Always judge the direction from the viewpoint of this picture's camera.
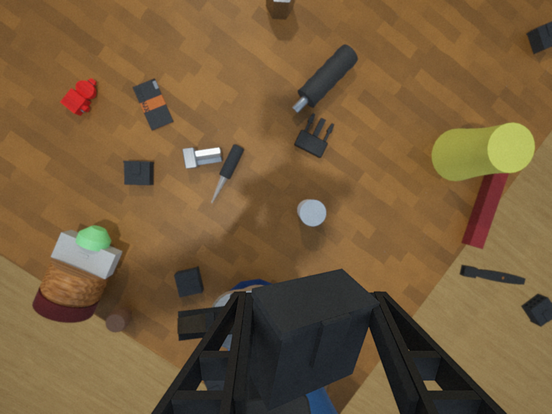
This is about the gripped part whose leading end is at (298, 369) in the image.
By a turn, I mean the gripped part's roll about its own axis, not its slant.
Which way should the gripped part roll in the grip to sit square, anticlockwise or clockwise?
clockwise

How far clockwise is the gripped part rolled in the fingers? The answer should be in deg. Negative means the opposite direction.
-28.4
